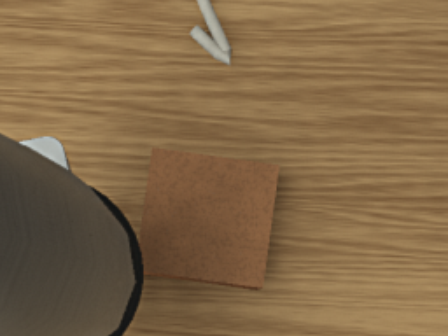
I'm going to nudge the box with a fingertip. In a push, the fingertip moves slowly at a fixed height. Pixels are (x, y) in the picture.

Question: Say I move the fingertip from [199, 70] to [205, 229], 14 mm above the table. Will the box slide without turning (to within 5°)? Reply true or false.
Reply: true
